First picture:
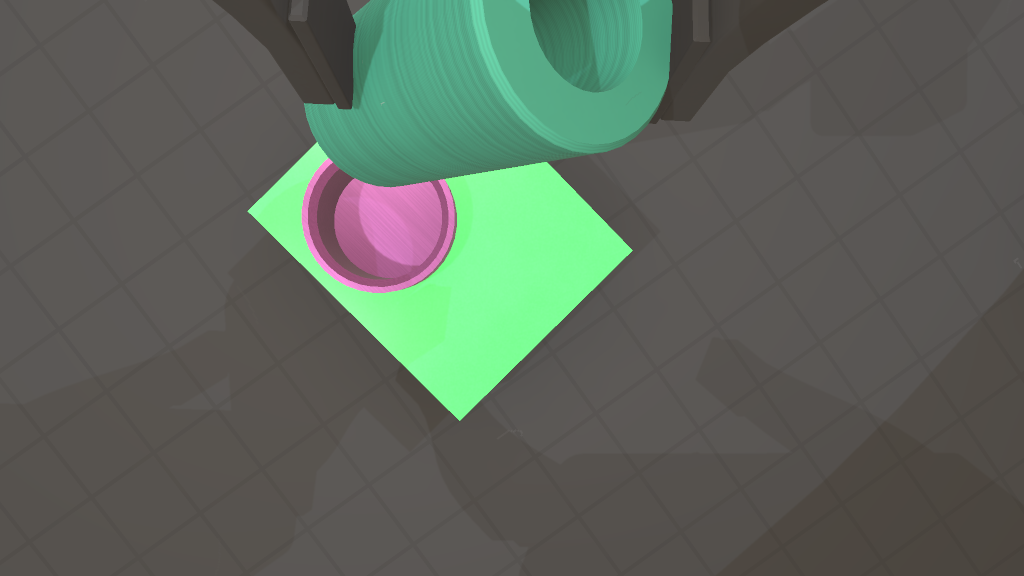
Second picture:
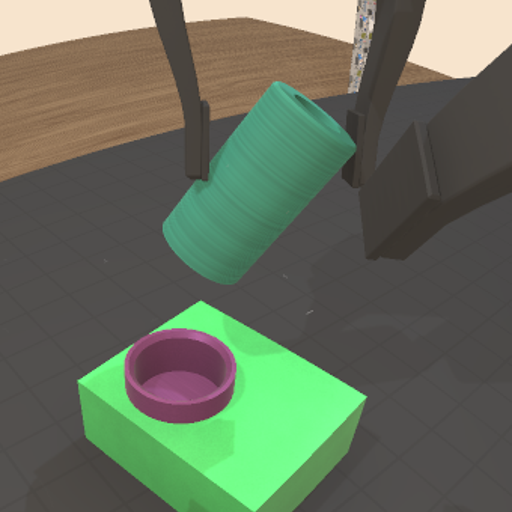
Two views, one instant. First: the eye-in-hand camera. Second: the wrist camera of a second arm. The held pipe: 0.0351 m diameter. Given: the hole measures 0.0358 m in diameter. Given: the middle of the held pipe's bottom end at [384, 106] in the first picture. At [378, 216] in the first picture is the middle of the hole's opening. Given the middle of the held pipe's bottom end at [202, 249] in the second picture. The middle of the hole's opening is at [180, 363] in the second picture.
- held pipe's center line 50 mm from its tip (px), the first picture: [516, 47]
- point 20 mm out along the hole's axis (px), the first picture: [363, 210]
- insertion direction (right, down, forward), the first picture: [-0.03, -0.04, 1.00]
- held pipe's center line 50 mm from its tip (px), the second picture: [287, 149]
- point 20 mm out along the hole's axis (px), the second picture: [181, 322]
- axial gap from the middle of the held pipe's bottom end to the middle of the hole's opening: 38 mm
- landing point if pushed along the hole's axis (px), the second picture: [199, 328]
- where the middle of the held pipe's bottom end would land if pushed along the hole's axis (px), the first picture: [408, 141]

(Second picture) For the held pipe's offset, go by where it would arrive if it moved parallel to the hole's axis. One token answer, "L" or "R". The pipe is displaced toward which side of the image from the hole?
R

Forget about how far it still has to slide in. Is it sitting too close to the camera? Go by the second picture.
No

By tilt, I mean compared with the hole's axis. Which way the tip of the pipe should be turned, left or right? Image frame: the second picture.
It should be turned to the right.

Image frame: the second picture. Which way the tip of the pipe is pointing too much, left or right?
It points too much to the left.
